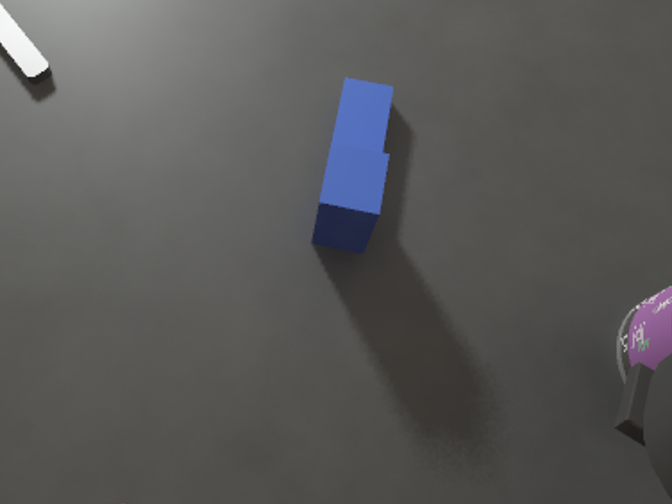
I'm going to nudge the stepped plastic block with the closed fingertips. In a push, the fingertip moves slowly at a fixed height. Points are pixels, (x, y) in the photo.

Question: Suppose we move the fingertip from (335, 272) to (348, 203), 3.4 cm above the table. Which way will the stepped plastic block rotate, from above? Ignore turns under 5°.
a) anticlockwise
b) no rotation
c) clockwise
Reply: b
